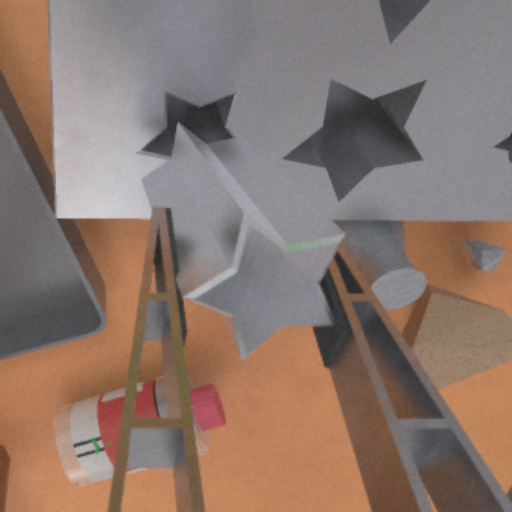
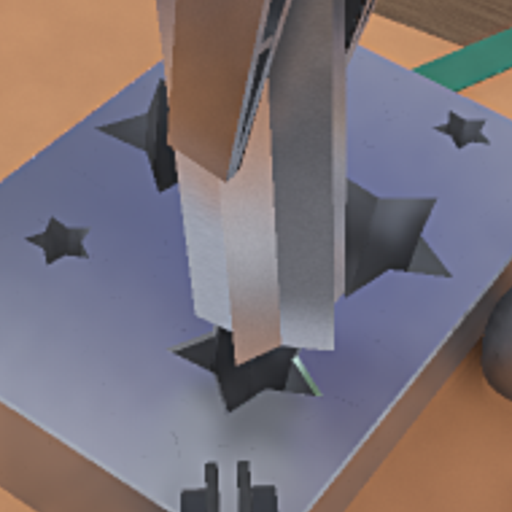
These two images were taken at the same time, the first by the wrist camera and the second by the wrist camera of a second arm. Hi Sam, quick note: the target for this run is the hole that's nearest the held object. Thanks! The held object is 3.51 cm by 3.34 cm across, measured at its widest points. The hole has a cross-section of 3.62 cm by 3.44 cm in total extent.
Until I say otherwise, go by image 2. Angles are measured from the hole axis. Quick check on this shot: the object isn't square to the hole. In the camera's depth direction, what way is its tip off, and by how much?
Toward the camera, 8°

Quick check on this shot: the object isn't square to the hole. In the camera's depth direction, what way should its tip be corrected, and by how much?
Away from the camera, 8°

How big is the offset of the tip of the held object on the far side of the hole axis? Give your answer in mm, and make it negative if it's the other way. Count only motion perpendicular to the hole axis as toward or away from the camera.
-2.9

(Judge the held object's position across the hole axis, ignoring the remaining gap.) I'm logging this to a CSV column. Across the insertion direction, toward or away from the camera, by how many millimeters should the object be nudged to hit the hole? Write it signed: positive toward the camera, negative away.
-2.9

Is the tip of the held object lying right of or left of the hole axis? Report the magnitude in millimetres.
Right, 3.8 mm

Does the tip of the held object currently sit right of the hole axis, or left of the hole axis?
Right

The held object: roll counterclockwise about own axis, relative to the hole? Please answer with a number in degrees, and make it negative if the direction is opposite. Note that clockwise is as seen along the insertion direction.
-12

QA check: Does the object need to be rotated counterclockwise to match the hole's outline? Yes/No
Yes
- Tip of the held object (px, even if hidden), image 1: [196, 172]
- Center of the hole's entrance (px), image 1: [195, 137]
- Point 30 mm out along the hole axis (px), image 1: [208, 185]
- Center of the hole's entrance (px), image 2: [250, 353]
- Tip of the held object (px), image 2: [274, 321]
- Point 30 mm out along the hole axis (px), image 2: [270, 260]
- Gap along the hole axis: 15.1 mm
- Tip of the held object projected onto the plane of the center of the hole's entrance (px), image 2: [264, 365]
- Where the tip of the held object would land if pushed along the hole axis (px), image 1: [190, 149]

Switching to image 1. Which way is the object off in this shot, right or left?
It's off to the left.

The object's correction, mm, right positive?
2.6 mm
